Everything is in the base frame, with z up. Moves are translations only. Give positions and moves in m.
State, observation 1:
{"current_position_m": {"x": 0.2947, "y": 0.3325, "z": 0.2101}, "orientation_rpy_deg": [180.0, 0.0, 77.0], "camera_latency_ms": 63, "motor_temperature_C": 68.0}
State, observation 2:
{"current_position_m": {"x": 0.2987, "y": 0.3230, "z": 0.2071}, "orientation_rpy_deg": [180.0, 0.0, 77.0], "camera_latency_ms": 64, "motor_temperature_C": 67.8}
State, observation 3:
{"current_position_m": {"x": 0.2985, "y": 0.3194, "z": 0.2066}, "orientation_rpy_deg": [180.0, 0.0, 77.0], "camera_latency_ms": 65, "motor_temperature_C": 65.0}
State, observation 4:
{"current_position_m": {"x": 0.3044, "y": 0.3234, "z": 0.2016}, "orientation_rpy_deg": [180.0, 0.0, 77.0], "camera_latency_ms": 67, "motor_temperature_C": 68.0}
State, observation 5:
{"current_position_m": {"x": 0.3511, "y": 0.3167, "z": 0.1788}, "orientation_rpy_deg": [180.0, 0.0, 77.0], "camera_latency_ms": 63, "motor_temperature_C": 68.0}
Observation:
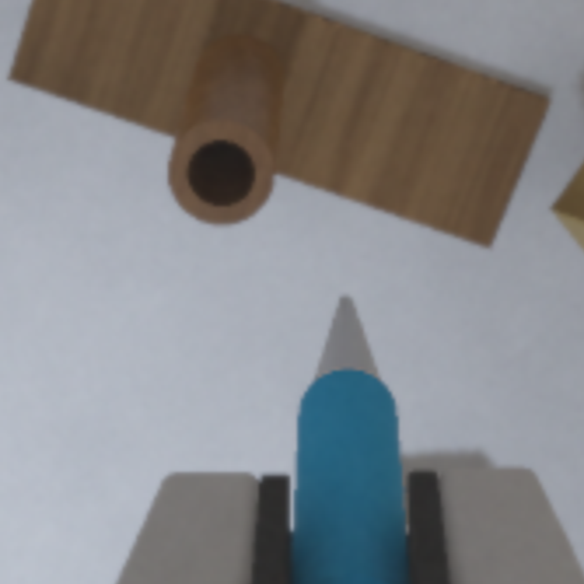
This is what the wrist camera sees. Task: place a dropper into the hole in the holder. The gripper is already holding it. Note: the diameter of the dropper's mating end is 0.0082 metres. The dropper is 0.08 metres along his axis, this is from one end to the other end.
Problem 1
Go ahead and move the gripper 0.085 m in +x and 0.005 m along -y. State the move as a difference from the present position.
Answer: {"x": 0.0850, "y": -0.0050, "z": 0.0000}
